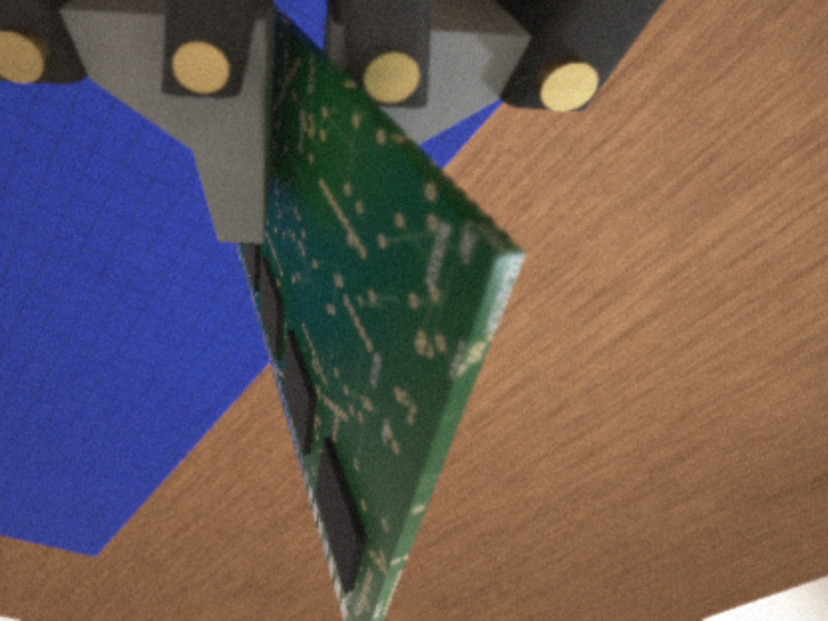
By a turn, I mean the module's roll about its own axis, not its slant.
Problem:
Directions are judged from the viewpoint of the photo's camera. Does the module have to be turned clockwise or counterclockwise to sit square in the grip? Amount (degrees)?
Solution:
18° clockwise
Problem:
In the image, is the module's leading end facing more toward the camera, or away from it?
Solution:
away
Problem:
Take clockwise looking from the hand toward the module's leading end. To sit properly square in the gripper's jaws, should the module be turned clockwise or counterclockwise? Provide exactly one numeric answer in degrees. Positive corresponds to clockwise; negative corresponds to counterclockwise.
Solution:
18
